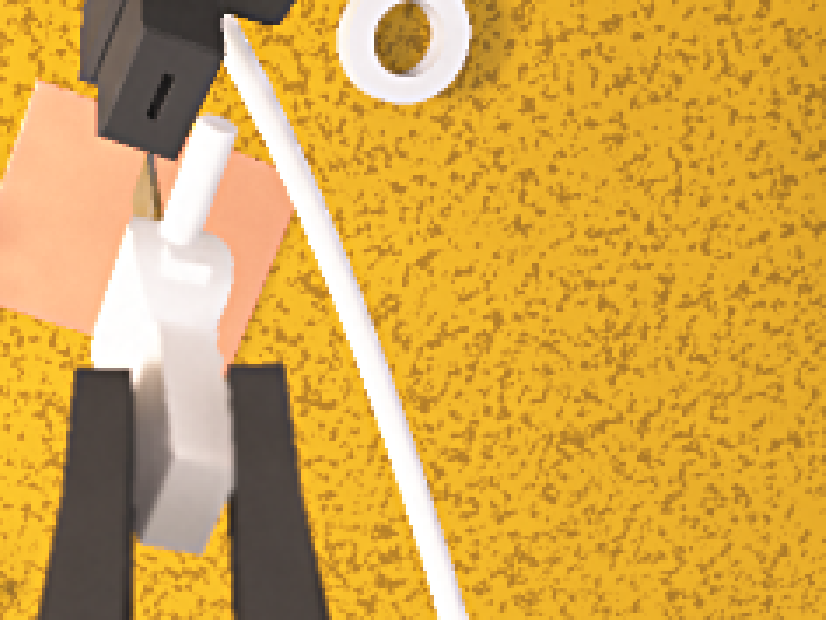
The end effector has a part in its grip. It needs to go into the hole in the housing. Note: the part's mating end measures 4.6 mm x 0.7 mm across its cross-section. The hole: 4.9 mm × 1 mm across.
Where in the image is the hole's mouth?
[160, 97]
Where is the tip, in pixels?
[142, 176]
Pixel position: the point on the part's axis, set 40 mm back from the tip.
[187, 492]
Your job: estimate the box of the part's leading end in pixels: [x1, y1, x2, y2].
[131, 152, 154, 200]
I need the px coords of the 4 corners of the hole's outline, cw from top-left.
[165, 73], [175, 77], [155, 121], [145, 117]
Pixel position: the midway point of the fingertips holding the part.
[179, 397]
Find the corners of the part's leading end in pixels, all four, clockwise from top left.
[146, 152], [154, 153], [139, 200], [131, 198]
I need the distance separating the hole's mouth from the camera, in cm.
12.5 cm
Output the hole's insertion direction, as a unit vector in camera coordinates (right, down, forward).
[0.00, -0.64, 0.77]
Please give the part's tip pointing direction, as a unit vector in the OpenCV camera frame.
[-0.05, -0.60, 0.80]
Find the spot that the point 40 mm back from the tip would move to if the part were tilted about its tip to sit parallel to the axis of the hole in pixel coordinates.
[155, 518]
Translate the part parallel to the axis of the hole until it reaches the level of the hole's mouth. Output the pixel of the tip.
[139, 91]
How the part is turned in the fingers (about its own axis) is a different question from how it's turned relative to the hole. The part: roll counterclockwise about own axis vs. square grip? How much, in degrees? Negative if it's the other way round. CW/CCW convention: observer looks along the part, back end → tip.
-18
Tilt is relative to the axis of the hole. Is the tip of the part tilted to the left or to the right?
The tip is tilted to the left.
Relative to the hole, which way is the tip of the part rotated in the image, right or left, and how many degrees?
Left, 3 degrees
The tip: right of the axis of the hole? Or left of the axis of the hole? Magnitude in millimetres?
Left, 2 mm
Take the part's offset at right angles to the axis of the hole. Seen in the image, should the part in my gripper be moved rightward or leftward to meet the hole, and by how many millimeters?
Rightward, 2 mm
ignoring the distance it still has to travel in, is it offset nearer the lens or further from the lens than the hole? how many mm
nearer the lens, 1 mm
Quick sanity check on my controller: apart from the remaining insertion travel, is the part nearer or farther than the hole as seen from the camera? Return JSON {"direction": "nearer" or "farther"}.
{"direction": "nearer"}
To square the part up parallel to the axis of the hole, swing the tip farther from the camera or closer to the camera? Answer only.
Closer
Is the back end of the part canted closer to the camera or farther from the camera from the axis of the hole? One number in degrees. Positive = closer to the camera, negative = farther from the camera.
3
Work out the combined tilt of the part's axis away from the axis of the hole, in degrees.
4°
